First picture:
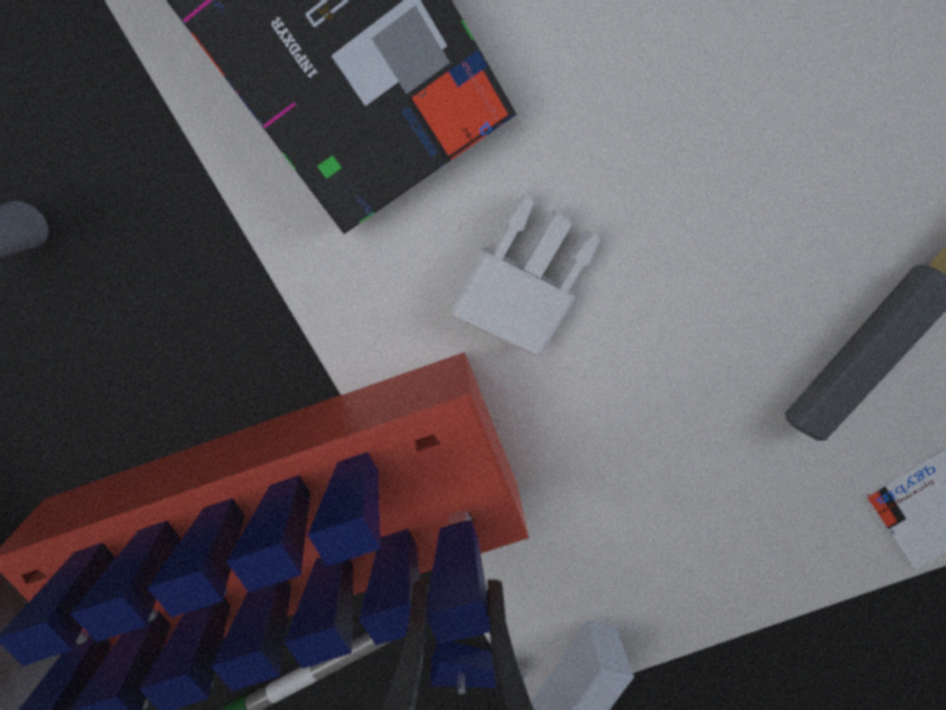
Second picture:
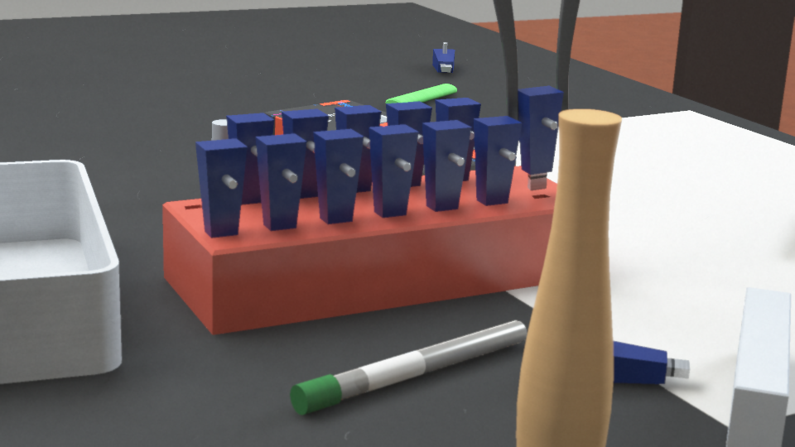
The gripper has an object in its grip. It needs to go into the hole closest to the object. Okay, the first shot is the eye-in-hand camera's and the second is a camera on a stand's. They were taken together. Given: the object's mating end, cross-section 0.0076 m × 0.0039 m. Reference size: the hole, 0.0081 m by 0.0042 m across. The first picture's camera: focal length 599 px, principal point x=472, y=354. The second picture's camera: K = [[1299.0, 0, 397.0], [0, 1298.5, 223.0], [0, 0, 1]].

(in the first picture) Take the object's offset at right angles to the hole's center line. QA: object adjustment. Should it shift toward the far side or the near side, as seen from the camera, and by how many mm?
Far side, 4 mm
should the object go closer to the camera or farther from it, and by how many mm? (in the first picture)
farther from the camera, 4 mm
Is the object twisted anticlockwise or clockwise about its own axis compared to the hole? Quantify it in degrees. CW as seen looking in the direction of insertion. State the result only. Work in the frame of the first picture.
Clockwise, 3.1°
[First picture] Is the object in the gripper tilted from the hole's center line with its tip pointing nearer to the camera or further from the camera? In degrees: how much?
Nearer, 0.7°
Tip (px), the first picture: x=459, y=516
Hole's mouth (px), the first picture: x=462, y=520
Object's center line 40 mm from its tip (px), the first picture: x=459, y=618
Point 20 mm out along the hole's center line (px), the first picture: x=465, y=564
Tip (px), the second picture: x=536, y=188
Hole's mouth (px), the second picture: x=540, y=196
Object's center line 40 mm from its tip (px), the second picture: x=539, y=94
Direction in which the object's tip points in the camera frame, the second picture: [0.00, 0.94, 0.34]
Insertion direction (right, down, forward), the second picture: [-0.04, 0.95, 0.32]
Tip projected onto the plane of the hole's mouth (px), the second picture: x=535, y=193
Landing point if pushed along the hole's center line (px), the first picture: x=458, y=511
